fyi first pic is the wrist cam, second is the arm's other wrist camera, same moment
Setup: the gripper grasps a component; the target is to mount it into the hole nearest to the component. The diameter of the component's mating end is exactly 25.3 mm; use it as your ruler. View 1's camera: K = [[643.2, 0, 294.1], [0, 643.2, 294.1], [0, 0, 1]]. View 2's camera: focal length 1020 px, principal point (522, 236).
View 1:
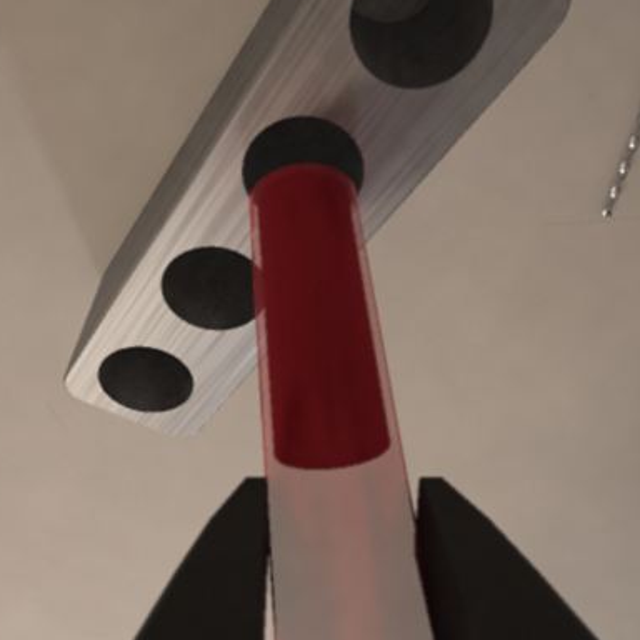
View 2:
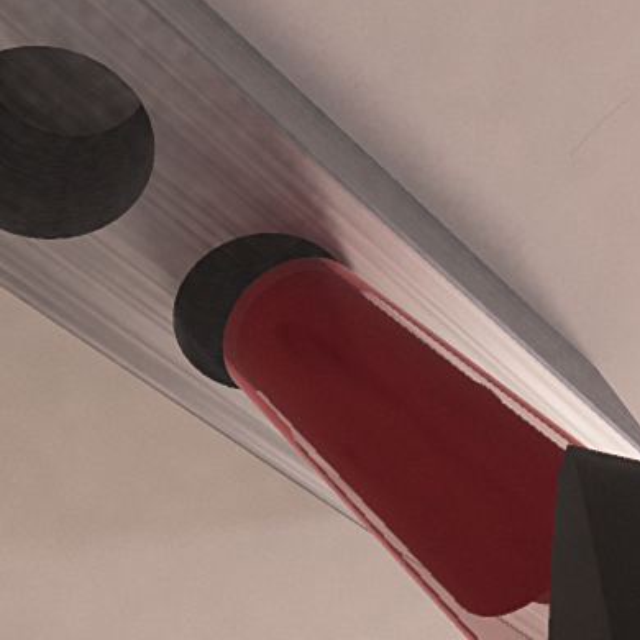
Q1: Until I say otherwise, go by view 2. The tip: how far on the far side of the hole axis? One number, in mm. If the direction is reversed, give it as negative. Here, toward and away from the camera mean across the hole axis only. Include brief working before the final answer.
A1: View 2: tip at (296, 328), hole at (266, 314)
View 1: tip at (302, 198), hole at (303, 174)
Let g be the gap along the axis, d the offset away from view 2's camera, and s the offset to the right in view 2
s ≈ 4.0 mm
In view 2 it looks 3.2 mm out along the axis: 0.47 g + 0.88 d - 0.02 s = 3.2
In view 1 it looks -0.3 mm across the axis (right is positive): -0.94 d + 0.34 s = -0.3
Solving: g = 3.7 mm, d = 1.8 mm
Final answer: 1.8

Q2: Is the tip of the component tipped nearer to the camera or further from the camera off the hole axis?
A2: Nearer

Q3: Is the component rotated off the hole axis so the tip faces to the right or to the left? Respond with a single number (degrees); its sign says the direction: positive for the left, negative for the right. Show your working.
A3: Tip at (296, 328)
50 mm back along its center line: (471, 487)
If it were straight, that would be at (348, 526)
The difference has a component of 130.9 px to the right
At about 8.27 px/mm, that's 130.9 / 8.27 = 15.8 mm
Its back end leans asin(15.8 / 50) = 18° that way, so its tip points to the left
Final answer: 18

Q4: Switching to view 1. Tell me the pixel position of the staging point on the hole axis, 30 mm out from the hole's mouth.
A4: (304, 246)

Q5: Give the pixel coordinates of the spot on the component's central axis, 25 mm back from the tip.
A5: (312, 286)

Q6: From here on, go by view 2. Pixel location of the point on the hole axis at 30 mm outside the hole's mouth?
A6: (288, 414)

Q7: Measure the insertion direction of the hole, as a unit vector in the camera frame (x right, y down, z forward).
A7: [-0.32, -0.39, 0.86]

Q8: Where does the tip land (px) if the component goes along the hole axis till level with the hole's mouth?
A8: (293, 317)

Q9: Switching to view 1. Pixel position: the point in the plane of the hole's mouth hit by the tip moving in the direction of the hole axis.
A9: (302, 190)
